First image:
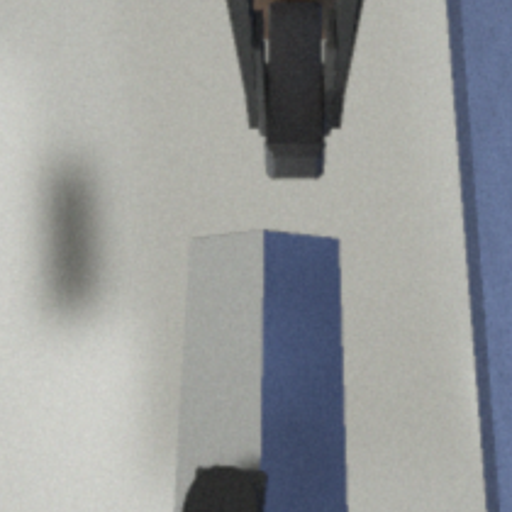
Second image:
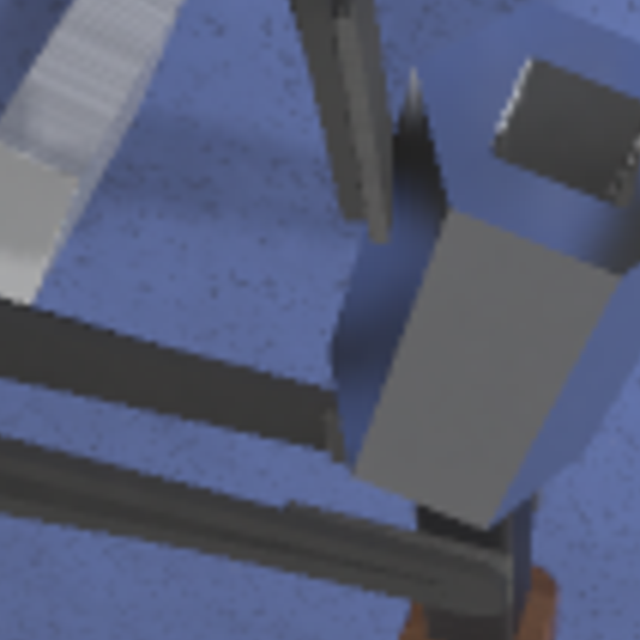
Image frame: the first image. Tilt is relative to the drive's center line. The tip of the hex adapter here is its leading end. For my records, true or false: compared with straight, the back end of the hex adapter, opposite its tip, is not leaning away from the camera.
False
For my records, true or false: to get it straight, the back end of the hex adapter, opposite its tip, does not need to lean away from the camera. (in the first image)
True
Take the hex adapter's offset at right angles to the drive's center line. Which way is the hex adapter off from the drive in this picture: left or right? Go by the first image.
left
